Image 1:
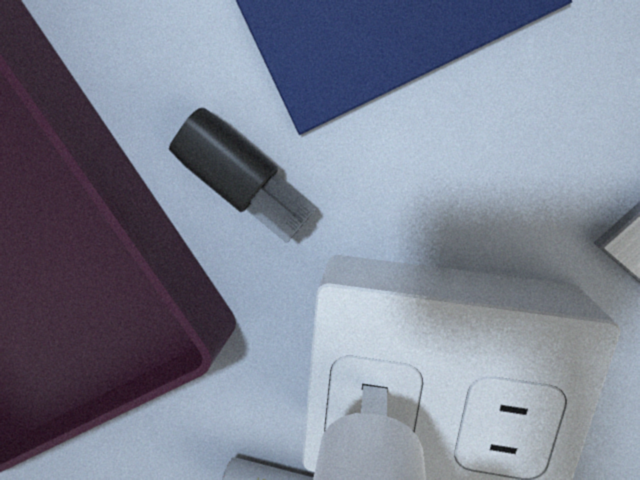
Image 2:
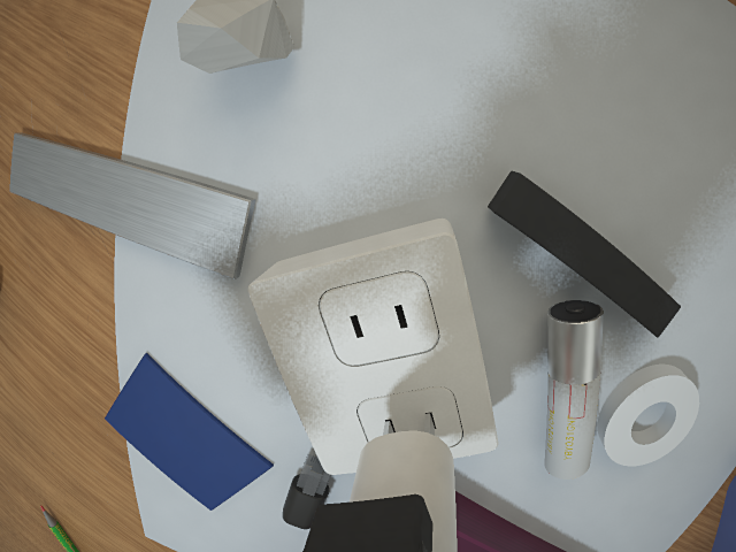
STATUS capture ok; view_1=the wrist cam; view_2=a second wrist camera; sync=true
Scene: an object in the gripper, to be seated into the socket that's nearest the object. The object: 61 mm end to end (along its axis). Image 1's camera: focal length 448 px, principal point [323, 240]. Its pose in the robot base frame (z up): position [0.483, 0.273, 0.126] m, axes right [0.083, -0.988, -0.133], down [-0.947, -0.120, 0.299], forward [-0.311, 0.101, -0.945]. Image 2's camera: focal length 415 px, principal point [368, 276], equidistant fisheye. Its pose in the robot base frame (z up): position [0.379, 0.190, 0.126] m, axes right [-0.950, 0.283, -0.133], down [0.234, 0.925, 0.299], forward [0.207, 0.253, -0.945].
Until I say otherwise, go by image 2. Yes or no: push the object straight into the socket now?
Yes. It's lined up and straight, so slide it straight in.
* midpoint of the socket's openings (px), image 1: [371, 408]
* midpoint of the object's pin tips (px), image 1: [372, 408]
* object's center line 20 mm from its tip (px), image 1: [369, 465]
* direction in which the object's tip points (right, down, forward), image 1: [0.13, -0.30, 0.95]
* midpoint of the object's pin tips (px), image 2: [410, 424]
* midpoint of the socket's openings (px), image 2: [410, 424]
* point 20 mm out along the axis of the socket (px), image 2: [407, 468]
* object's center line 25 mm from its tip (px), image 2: [405, 481]
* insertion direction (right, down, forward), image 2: [0.13, -0.30, 0.95]
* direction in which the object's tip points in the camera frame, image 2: [0.13, -0.30, 0.95]
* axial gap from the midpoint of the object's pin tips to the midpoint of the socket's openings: 0 mm
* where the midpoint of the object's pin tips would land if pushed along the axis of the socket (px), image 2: [410, 424]
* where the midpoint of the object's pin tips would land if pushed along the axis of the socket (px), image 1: [372, 407]
